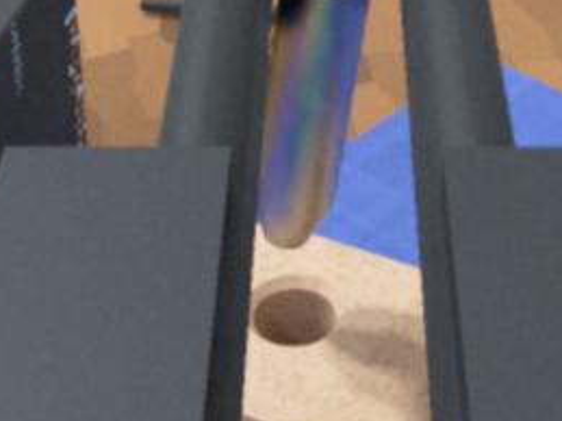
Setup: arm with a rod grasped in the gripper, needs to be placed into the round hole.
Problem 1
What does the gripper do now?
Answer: Swing the rod's upper end 8° left, pivoting on its tip. Shift the rod 1 mm right. Then guide it straight in.
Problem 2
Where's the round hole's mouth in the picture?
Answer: (294, 309)
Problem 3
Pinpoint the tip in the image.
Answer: (286, 233)
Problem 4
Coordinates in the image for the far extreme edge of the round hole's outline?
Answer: (294, 281)
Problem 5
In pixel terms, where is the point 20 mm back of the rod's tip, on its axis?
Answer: (306, 106)
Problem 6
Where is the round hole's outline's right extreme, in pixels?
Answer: (336, 308)
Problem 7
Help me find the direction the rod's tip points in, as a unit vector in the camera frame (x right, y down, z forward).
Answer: [-0.14, 0.90, 0.41]
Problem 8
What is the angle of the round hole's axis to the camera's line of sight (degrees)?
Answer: 49°
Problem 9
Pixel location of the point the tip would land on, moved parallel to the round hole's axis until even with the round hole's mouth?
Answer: (287, 311)
